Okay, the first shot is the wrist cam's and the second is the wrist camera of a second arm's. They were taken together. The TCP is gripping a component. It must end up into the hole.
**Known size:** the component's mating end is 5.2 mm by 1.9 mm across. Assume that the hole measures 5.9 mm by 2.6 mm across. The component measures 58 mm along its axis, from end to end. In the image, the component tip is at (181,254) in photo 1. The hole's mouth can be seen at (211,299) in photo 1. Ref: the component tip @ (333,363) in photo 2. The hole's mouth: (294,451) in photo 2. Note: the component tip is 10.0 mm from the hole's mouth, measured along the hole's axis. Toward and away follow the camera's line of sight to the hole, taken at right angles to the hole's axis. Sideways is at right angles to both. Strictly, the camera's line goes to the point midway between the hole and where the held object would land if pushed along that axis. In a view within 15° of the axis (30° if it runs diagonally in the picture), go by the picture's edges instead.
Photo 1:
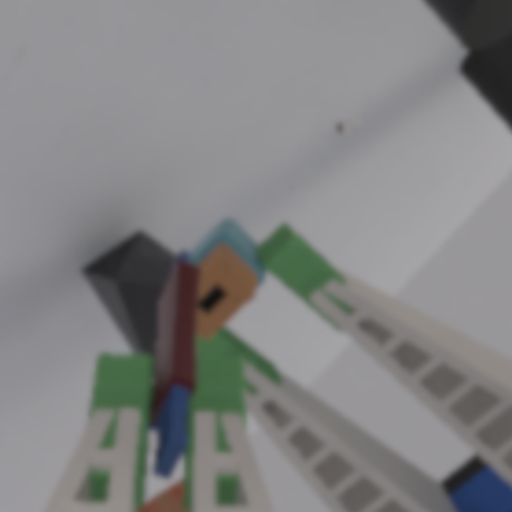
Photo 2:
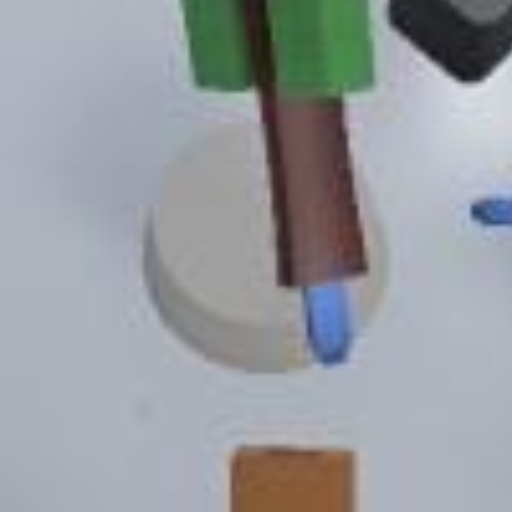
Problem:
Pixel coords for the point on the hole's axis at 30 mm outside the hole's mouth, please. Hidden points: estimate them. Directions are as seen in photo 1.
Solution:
(196,348)

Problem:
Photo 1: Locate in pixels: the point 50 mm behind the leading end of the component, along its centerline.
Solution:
(171,425)

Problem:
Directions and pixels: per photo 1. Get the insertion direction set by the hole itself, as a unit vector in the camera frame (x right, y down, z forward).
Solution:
[0.05, -0.36, 0.93]

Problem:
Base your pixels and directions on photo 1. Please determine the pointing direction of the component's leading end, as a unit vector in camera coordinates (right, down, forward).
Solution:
[-0.03, -0.61, 0.79]

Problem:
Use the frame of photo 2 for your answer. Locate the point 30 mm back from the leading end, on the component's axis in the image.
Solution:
(304,120)

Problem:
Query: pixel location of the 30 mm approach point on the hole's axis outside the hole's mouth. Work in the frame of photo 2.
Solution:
(300,194)

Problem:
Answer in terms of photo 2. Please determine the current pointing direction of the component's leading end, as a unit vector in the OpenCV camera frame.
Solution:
[0.09, 0.88, 0.47]

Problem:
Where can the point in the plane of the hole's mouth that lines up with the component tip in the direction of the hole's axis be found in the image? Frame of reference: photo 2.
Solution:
(331,442)

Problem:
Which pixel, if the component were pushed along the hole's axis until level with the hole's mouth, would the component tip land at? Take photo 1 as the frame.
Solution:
(187,242)

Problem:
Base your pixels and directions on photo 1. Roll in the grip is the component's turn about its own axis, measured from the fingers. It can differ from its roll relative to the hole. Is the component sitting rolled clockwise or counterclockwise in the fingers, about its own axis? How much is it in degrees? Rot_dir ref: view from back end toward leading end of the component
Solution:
Can't tell exactly from this view: probably between 41° clockwise and 7° clockwise. I'd look again from closer, or from another side.

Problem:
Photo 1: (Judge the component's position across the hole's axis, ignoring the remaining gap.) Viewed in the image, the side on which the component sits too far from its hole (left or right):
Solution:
Left

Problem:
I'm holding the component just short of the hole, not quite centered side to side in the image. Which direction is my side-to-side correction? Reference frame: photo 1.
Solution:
Rightward.

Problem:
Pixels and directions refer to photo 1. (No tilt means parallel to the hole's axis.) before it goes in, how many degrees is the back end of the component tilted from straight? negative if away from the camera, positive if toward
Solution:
-14°

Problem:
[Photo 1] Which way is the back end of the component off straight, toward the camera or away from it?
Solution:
Away from the camera, by 14°.

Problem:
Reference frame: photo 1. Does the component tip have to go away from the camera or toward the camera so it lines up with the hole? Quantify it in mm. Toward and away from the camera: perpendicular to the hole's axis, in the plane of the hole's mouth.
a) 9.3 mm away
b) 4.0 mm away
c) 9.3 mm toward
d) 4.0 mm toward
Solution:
a

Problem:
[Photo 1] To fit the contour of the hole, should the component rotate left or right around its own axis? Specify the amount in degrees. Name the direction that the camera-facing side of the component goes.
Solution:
Hard to tell from this view: somewhere between 8° right and 42° right. A closer look or another angle would help.

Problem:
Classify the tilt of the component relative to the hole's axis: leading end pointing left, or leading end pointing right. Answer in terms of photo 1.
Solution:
left

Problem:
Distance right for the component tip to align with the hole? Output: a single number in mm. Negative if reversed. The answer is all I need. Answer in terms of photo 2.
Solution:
-4.6

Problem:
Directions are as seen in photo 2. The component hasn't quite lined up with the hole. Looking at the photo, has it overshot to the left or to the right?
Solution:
It has overshot to the right.
